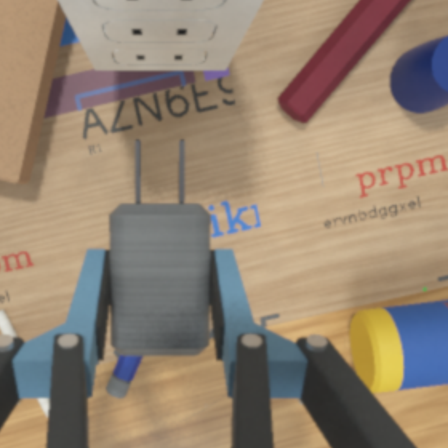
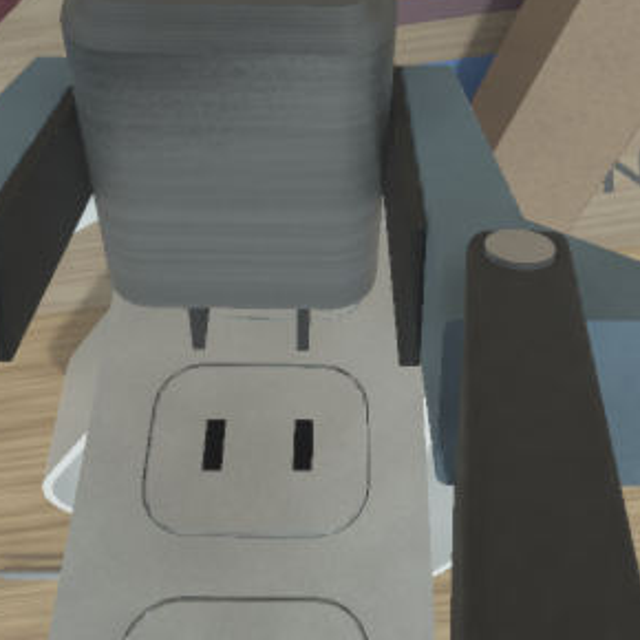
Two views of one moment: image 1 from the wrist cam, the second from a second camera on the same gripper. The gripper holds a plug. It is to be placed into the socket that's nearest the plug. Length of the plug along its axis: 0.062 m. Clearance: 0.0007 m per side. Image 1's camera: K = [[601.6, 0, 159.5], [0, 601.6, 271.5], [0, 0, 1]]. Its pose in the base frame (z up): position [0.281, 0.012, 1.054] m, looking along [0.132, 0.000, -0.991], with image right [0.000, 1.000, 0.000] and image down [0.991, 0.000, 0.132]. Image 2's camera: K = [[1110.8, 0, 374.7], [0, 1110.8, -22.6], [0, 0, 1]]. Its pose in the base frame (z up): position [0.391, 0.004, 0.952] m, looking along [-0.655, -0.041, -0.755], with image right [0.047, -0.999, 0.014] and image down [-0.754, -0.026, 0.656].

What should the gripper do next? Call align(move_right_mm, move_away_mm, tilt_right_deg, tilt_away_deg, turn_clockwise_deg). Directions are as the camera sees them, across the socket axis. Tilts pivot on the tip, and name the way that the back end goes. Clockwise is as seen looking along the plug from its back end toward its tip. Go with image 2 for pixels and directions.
align(0.1, -0.2, 0, 0, 0)
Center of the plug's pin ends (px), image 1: x=159, y=140
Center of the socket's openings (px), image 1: x=159, y=32
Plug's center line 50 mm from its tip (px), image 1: x=160, y=309
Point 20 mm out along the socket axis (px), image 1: x=159, y=104
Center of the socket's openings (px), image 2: x=258, y=444
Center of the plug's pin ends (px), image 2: x=252, y=328
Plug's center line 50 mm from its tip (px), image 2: x=238, y=43
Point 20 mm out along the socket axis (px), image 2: x=255, y=371
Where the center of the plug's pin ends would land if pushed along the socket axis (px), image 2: x=258, y=443
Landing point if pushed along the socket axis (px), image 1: x=159, y=32
